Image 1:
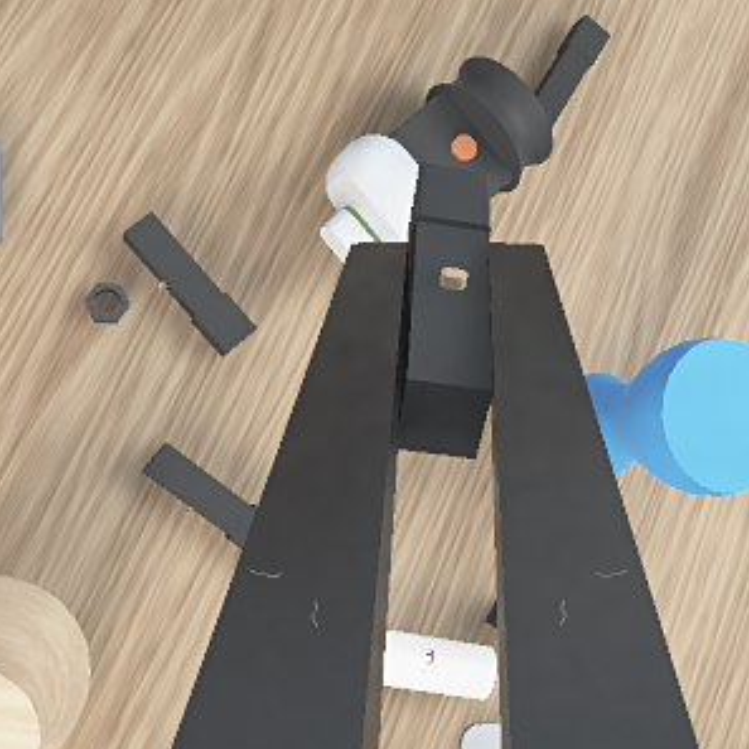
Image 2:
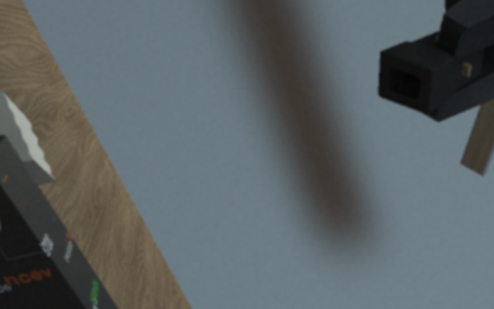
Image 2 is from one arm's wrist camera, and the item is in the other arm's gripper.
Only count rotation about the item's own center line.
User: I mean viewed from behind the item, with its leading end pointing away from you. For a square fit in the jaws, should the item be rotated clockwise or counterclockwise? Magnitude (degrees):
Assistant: Counterclockwise, 10°
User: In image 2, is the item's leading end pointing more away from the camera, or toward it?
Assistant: Toward
